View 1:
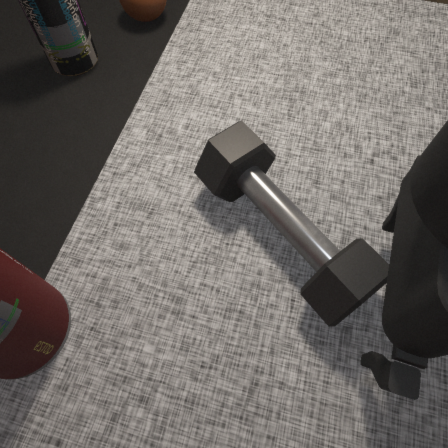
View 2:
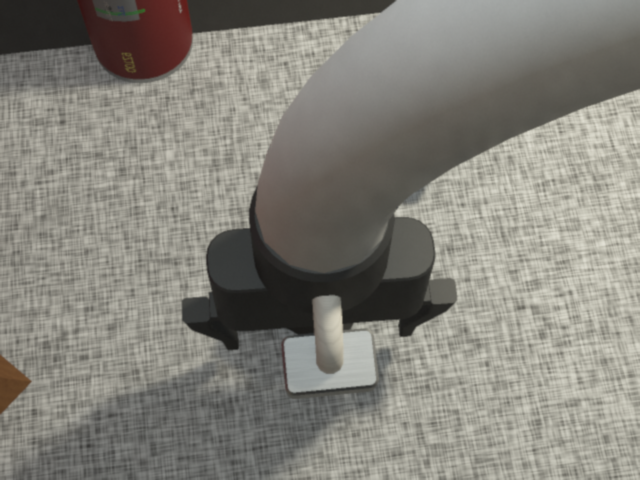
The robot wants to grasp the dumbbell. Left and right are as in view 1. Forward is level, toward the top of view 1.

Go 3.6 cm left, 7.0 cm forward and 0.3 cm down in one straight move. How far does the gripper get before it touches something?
About 2.7 cm
